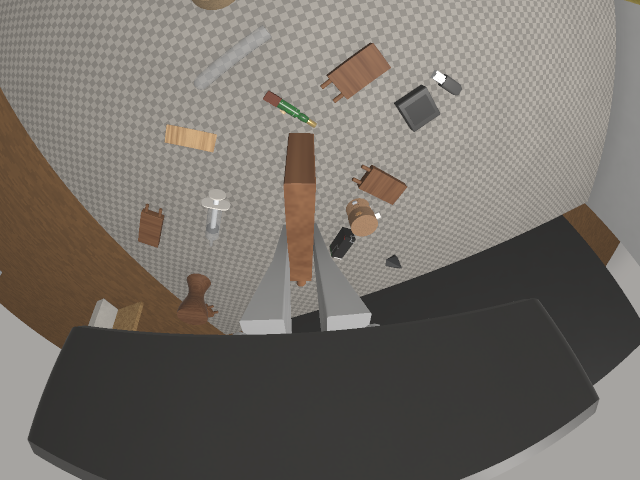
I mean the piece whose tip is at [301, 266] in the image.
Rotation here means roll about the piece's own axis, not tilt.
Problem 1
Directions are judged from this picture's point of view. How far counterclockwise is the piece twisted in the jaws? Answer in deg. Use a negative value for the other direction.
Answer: -3
